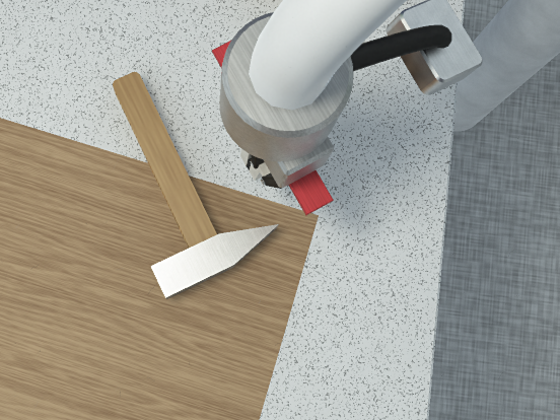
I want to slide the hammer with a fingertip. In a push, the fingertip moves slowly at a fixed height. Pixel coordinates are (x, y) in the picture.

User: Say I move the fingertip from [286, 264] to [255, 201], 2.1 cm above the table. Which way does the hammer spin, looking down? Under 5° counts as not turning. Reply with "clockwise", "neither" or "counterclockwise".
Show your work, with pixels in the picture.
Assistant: In the picture, it goes mostly up.
The center of mass is at [203, 251].
The push's line passes right of the center of mass.
Pushing up, right of the center of mass, turns it counterclockwise.
Answer: counterclockwise
